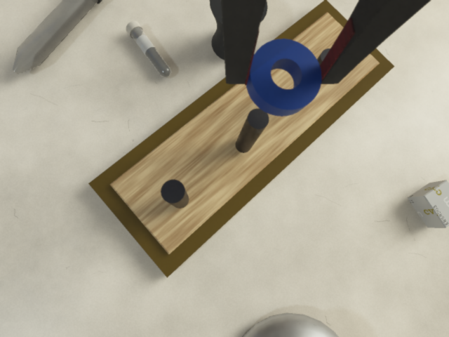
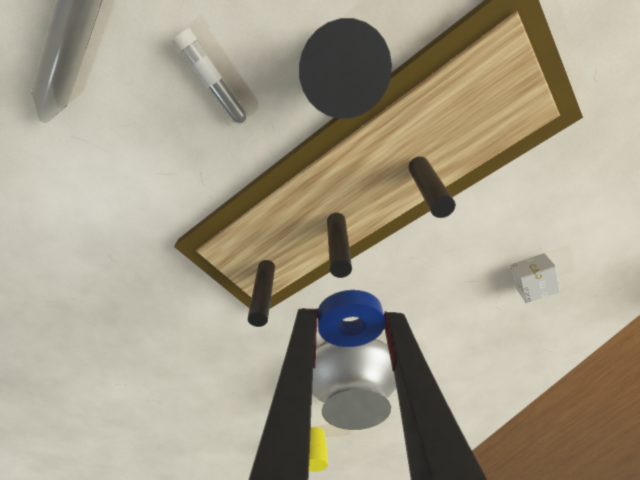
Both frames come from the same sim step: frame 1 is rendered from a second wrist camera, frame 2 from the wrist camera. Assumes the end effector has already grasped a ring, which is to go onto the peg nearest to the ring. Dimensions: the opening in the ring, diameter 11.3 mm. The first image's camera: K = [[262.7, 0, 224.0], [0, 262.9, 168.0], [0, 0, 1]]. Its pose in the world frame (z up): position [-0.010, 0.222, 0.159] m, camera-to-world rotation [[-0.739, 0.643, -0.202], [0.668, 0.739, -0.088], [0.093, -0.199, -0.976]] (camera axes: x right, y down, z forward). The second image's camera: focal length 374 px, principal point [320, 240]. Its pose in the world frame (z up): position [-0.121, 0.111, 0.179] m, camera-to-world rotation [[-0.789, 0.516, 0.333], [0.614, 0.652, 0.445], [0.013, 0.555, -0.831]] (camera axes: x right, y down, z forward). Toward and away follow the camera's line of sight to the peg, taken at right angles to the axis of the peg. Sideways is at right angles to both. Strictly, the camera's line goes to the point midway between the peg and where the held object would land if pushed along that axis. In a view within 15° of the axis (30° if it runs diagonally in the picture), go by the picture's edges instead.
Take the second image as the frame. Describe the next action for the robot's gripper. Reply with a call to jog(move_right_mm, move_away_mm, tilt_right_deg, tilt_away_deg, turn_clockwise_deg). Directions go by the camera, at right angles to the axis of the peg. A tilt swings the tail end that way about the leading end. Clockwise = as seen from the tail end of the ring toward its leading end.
jog(-1.8, 1.8, -1, -5, 0)

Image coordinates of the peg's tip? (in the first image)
[258, 118]

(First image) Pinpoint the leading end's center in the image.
[279, 83]

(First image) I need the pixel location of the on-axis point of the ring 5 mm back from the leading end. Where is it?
[284, 76]

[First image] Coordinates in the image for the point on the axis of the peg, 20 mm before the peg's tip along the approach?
[268, 100]

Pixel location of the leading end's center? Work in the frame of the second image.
[349, 311]

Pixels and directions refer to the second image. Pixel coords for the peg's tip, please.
[340, 269]

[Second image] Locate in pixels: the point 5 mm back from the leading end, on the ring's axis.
[350, 321]

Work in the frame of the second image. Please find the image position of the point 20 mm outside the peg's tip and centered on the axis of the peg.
[343, 298]

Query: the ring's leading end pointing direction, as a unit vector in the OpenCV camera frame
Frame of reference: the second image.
[-0.04, -0.62, 0.78]

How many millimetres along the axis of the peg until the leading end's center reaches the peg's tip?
30.0 mm

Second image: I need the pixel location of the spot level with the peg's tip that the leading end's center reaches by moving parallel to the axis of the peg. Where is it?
[344, 265]

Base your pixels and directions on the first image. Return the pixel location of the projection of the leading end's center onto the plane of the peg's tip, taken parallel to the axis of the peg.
[261, 114]
